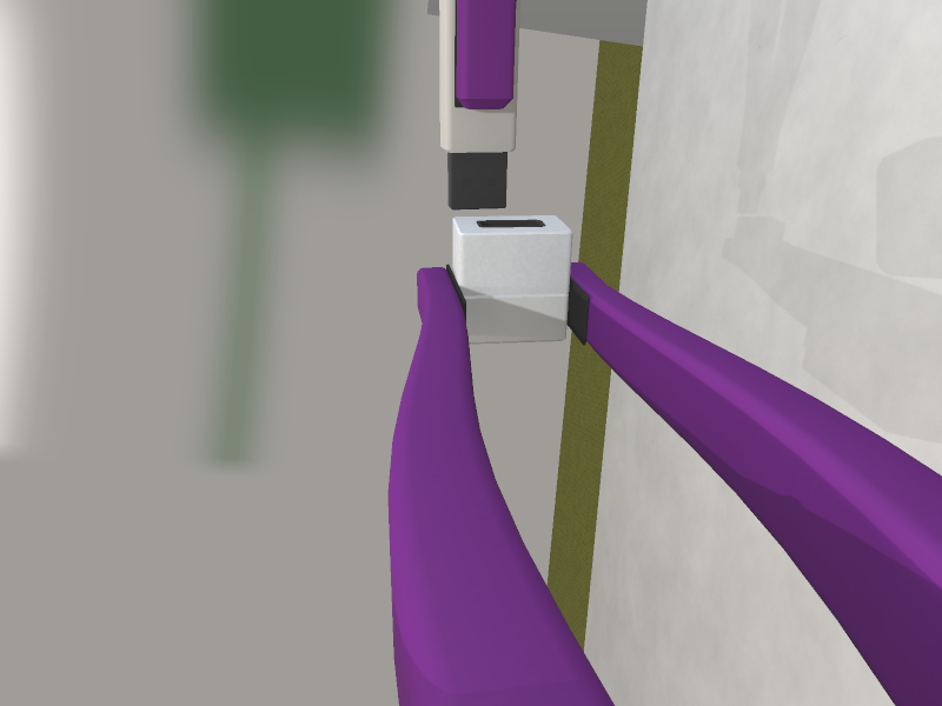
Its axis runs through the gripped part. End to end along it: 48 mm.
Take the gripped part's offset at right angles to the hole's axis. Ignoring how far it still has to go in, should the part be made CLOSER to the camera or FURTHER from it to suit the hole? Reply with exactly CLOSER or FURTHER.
CLOSER
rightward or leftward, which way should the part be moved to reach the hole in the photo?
rightward
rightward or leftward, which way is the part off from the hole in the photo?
leftward
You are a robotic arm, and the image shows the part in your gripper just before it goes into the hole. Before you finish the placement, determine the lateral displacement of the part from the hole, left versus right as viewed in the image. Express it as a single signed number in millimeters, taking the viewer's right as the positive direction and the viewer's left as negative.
-7 mm
